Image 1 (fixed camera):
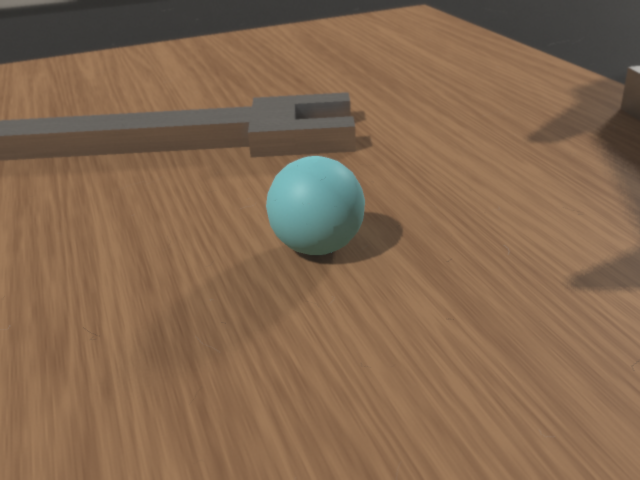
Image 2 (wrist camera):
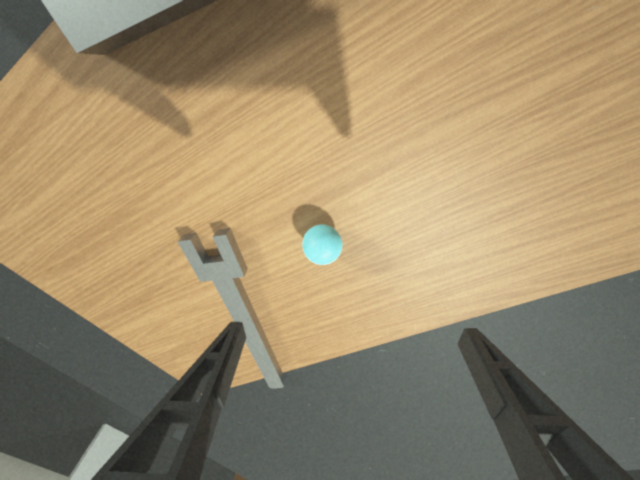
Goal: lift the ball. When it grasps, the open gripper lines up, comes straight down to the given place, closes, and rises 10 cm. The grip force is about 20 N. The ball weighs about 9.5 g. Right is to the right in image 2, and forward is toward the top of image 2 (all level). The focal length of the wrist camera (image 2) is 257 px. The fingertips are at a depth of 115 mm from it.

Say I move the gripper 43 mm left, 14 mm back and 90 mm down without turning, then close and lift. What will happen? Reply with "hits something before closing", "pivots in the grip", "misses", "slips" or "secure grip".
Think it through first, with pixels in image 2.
Open fingertips: (226, 243) and (349, 245)
Their height above the table: 18 mm
Way in: clear.
The fingers overlap it by 13 mm from their tips.
Width at the pads: 29 mm
Once gripped, the pads press on it about 10° from head-on.
Weight: about 9.5 g
Center of mass: (322, 244), 2 mm horizontally from the middle of where it's gripped
The pads can hold that.
Answer: secure grip

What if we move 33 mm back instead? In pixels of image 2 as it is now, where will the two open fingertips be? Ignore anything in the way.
(255, 370) and (441, 376)

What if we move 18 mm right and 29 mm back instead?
(289, 367) and (480, 373)

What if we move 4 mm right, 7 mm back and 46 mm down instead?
(274, 275) and (432, 278)

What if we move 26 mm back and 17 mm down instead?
(260, 334) and (433, 339)

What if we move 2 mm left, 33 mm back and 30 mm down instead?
(264, 323) and (420, 327)

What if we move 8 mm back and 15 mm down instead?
(255, 315) and (442, 320)

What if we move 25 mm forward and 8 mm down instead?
(240, 276) and (470, 281)

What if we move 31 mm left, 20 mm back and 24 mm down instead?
(209, 315) and (376, 319)
